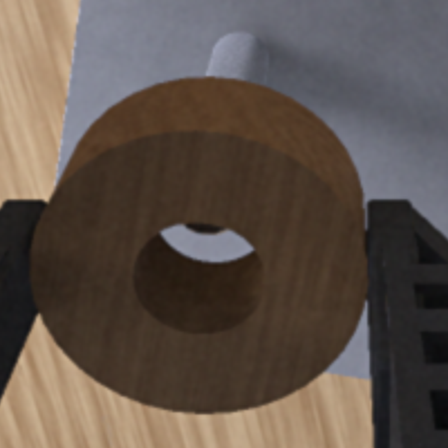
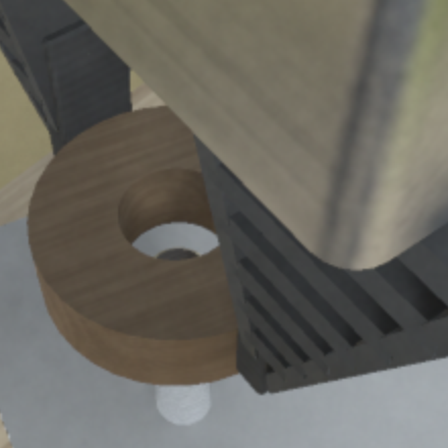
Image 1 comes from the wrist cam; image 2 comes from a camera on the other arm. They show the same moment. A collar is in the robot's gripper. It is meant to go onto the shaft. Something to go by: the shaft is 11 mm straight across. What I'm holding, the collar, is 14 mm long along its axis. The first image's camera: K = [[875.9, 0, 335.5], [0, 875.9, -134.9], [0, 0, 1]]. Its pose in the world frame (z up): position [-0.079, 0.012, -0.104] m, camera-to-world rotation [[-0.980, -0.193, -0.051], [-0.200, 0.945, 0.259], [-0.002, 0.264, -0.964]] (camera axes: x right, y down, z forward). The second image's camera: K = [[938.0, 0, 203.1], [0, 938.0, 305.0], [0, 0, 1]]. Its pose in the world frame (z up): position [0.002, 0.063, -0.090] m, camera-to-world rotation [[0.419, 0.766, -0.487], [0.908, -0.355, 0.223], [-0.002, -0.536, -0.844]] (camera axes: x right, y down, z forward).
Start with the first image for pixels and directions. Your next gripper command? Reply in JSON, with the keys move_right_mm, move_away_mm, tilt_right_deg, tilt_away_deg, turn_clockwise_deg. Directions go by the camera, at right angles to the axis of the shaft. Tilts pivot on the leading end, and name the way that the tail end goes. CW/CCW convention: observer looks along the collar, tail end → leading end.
{"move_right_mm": -1.0, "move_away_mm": -0.4, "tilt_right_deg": 0, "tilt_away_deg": 0, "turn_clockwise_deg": 0}
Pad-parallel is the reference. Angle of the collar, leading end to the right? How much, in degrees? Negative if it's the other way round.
0
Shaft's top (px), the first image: (207, 207)
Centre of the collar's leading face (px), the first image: (213, 211)
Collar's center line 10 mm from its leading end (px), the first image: (203, 260)
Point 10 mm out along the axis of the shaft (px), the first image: (196, 255)
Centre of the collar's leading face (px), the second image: (178, 265)
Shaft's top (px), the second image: (178, 272)
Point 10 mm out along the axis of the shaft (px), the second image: (176, 234)
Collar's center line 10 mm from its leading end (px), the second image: (176, 227)
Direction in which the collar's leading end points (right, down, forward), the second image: [0.00, 0.54, 0.84]
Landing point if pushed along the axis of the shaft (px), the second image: (178, 266)
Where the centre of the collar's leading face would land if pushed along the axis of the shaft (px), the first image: (213, 210)
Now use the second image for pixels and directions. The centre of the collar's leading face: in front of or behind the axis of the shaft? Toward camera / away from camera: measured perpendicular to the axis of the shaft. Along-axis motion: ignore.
Behind
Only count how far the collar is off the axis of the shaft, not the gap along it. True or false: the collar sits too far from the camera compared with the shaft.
True
